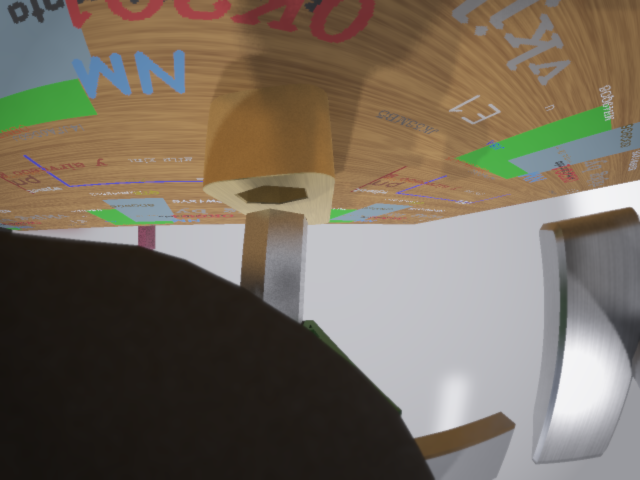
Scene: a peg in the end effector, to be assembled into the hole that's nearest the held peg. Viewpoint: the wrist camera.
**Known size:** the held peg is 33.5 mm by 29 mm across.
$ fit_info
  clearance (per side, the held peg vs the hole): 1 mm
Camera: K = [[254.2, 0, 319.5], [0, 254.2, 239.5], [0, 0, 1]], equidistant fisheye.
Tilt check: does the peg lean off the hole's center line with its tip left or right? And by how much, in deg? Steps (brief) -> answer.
Tip at (278, 218)
30 mm back along its center line: (273, 276)
If it were straight, that would be at (281, 276)
The difference has a component of 7.2 px left
At about 1.98 px/mm, that's 7.2 / 1.98 = 3.6 mm
Its tail end leans asin(3.6 / 30) = 7° that way, so its tip points right
Final answer: 7° right
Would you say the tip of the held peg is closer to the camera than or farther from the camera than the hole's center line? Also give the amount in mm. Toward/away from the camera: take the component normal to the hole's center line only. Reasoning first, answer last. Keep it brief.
Tip at (278, 218), hole at (273, 196)
Gap along the axis ≈ 8.7 mm
Pushed straight in, it lands at (277, 201)
Its miss has a component of 5.7 px farther from the camera
Scale that way ≈ 0.47 px/mm
Offset = 5.7 / 0.47 = 12.1 mm
Final answer: 12.1 mm farther
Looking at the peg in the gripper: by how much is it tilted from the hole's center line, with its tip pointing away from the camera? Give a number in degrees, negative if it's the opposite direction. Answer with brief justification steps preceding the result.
If it were straight, the peg would be seen about 81° from end-on
It's seen about 75° from end-on
Its tail end leans 81 - 75 = 6° closer to the camera, so its tip points farther from the camera
Final answer: +6
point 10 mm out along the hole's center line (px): (273, 217)
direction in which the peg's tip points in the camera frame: [0.04, -0.98, 0.18]
